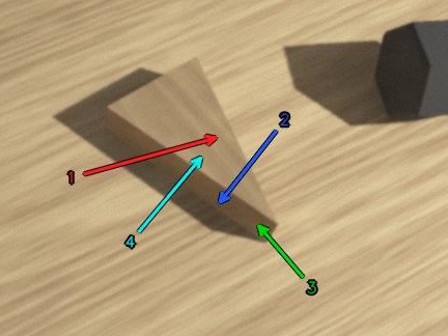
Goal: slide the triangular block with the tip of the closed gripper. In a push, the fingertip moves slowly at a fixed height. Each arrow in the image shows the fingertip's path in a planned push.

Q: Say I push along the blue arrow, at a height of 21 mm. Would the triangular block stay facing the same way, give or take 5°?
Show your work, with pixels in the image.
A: The push goes from (275, 131) to (220, 201).
In the image, it goes mostly down.
The center of mass is at (188, 137). Projected to the push's height, it's at (190, 130).
The push's line passes right of the center of mass.
Pushing down, right of the center of mass, turns it clockwise.
Answer: No.
